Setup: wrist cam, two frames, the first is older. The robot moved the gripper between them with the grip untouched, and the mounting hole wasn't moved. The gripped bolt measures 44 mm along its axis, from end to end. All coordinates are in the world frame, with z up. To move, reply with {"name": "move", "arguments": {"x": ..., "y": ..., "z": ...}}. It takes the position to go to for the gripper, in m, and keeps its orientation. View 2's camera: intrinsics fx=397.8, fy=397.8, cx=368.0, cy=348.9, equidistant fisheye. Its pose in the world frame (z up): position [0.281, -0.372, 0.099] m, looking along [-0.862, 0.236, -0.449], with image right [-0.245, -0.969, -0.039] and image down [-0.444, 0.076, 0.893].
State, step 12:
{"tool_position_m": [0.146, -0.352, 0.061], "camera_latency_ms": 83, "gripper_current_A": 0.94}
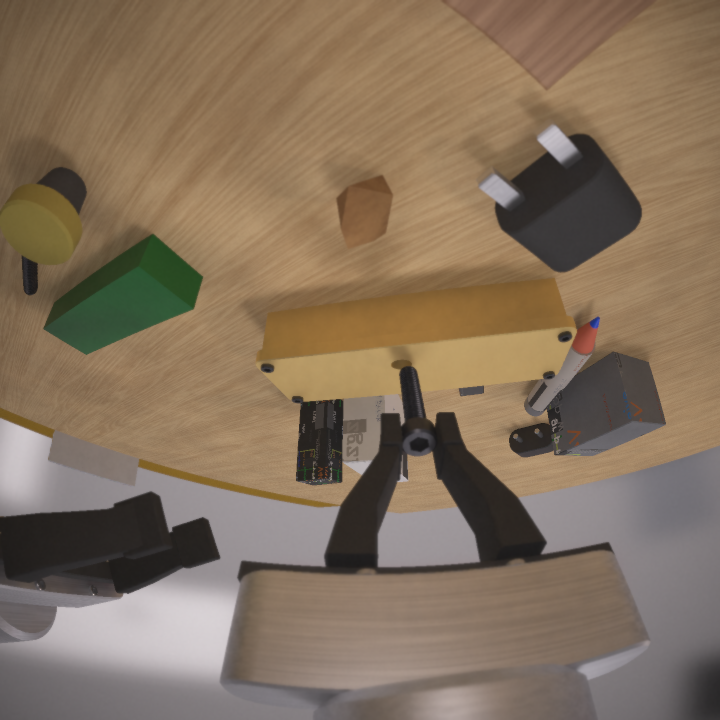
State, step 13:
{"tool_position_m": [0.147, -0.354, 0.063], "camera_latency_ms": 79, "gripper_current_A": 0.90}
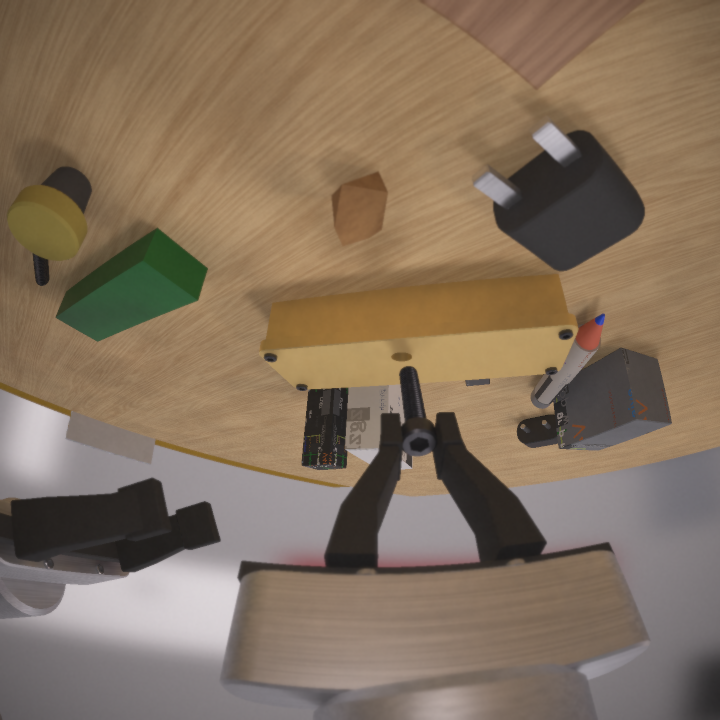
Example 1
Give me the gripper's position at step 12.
[0.146, -0.352, 0.061]
